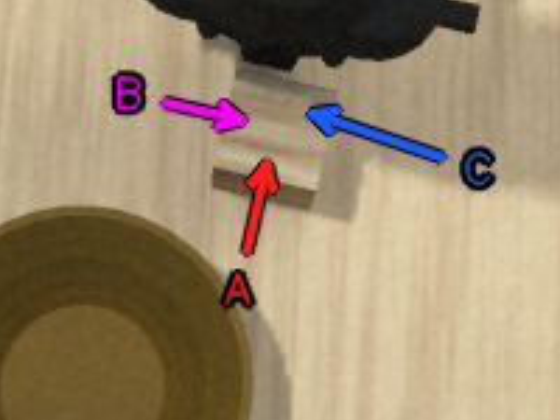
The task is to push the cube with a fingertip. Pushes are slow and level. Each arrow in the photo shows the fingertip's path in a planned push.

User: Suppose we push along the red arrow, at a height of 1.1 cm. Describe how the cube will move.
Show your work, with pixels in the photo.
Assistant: The push goes from (247, 251) to (267, 164).
In the photo, it goes mostly up.
The center of mass is at (273, 140). Projected to the push's height, it's at (272, 145).
The push's line passes through the center of mass.
Pushing up, through the center of mass, slides it with almost no turn.
Answer: It slides along with almost no turn.
